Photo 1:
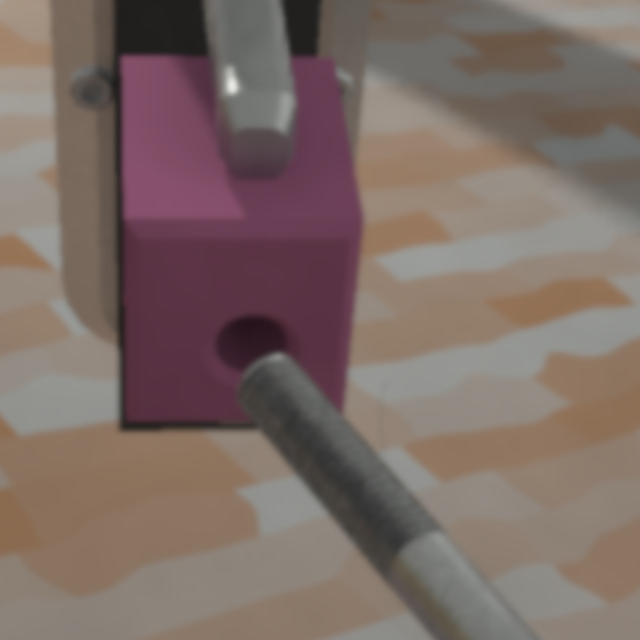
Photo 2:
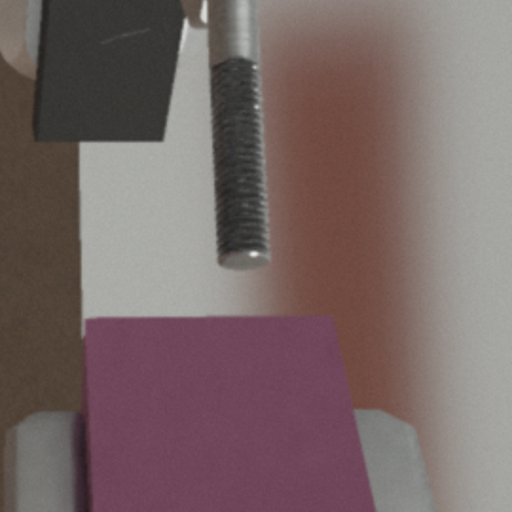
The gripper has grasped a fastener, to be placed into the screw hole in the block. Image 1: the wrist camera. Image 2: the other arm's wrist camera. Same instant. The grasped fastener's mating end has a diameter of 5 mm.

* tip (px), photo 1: (266, 382)
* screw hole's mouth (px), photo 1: (252, 352)
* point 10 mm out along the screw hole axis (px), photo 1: (260, 438)
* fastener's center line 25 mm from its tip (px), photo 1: (470, 621)
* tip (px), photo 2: (243, 262)
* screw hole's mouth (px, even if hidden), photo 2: (176, 368)
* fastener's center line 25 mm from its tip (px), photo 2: (232, 16)
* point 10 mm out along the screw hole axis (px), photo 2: (166, 280)
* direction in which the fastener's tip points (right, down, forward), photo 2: [-0.01, 0.96, -0.27]
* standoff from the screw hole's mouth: 12 mm
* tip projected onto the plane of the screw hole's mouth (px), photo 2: (261, 368)
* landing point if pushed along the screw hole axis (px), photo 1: (255, 276)

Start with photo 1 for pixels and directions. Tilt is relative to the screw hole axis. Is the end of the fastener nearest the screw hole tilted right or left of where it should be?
left

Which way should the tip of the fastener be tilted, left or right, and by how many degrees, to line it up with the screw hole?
Right, 25 degrees

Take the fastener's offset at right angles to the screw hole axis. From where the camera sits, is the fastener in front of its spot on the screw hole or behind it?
in front

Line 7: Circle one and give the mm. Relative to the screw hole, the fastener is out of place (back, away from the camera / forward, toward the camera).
Forward, toward the camera, 7 mm

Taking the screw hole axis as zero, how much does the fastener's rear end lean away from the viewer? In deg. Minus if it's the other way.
3

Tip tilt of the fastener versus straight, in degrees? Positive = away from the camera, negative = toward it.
-3°

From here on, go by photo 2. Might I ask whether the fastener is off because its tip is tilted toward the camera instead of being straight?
No

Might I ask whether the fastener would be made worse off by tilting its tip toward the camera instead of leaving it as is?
No

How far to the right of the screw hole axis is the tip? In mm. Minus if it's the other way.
7

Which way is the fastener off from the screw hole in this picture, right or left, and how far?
Right, 7 mm
